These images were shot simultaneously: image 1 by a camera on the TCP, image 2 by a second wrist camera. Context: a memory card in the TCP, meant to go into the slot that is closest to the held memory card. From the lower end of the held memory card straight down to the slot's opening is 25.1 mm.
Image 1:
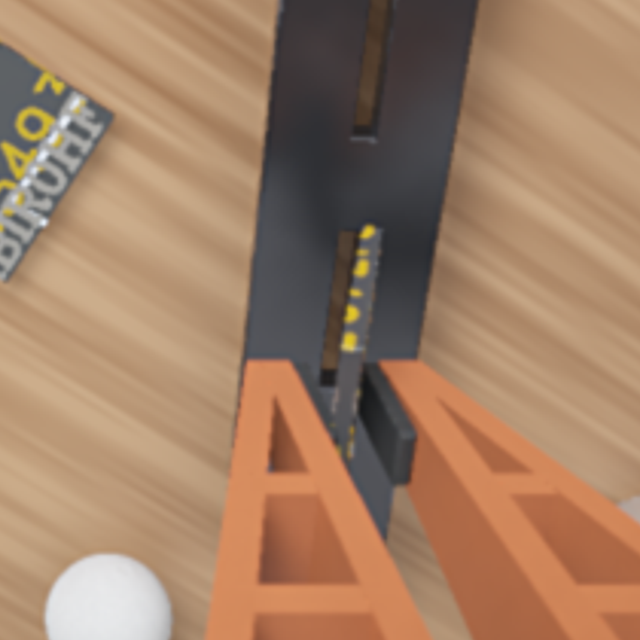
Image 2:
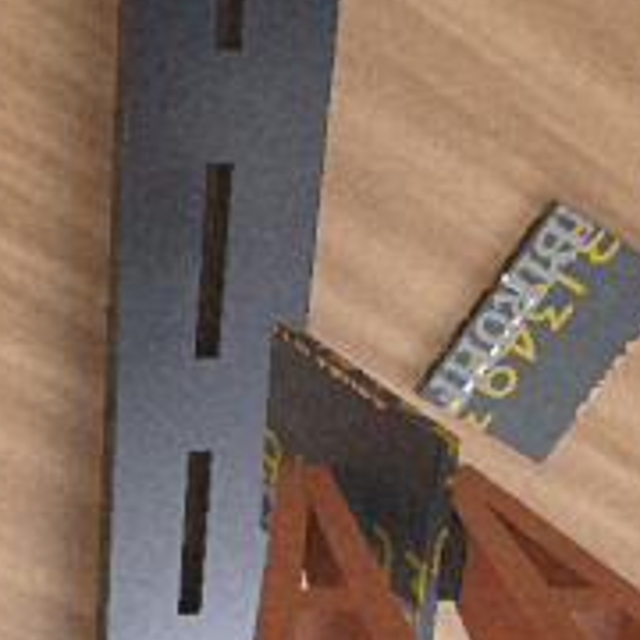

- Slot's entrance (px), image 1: (339, 313)
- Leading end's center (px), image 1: (360, 320)
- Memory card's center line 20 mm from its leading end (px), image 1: (347, 398)
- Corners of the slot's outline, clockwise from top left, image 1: (339, 231), (361, 232), (339, 390), (318, 388)
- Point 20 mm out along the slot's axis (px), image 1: (352, 378)
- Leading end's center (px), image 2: (273, 425)
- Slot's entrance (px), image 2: (213, 263)
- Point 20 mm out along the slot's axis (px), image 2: (260, 318)
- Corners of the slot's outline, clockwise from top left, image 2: (208, 164), (233, 163), (218, 357), (195, 358)
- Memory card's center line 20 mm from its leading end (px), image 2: (366, 505)
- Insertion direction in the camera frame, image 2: [-0.14, -0.41, 0.90]
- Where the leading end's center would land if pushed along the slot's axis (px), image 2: (214, 344)
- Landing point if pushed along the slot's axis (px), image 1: (343, 243)
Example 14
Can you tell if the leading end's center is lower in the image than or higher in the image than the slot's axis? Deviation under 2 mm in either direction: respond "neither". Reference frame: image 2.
Lower
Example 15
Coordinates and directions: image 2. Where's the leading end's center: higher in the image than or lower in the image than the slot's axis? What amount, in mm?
10.6 mm lower
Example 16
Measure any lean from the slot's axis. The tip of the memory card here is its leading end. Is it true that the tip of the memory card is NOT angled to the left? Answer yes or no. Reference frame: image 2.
no
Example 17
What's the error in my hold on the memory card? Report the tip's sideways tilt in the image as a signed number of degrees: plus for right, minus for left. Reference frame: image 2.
-9°
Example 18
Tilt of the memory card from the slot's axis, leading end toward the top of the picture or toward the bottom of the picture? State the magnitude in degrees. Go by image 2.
1° down
